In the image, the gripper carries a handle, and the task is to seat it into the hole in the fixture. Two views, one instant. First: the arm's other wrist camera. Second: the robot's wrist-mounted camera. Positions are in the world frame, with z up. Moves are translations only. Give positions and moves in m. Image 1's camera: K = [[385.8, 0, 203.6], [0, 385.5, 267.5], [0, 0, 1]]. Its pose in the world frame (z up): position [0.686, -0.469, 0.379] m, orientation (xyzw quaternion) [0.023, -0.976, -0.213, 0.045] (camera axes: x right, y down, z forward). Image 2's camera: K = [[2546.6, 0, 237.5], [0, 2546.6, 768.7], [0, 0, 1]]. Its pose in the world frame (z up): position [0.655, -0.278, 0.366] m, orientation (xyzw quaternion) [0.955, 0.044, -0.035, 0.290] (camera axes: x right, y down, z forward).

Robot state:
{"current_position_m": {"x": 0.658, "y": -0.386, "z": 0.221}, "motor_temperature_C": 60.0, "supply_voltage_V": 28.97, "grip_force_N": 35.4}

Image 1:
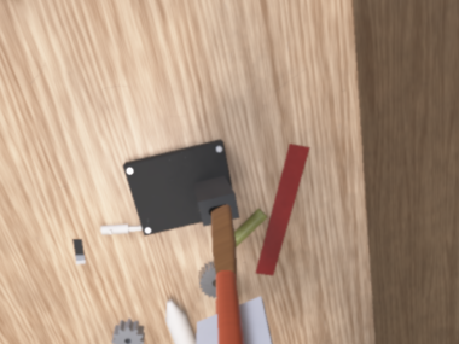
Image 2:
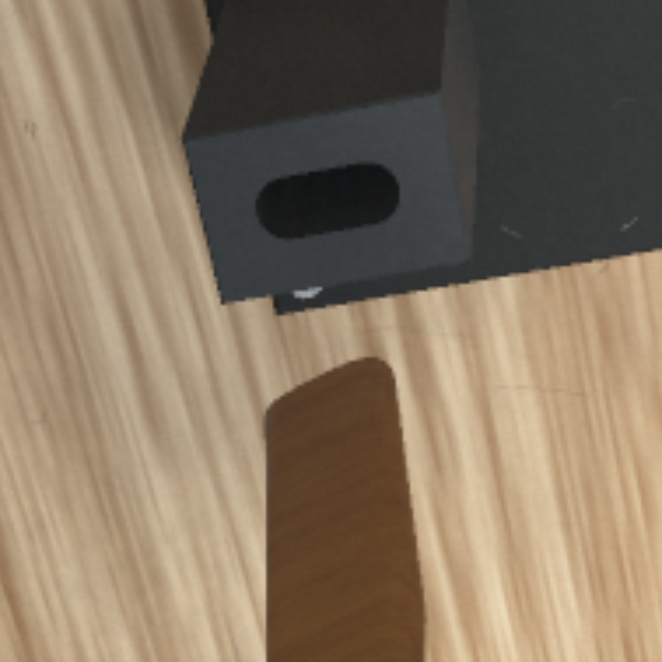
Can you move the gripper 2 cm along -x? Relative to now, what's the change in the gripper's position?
{"x": -0.020, "y": 0.000, "z": 0.000}

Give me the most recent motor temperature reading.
60.0 C

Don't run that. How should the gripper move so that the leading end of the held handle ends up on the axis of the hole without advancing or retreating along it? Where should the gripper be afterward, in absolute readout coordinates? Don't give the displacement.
{"x": 0.655, "y": -0.377, "z": 0.221}
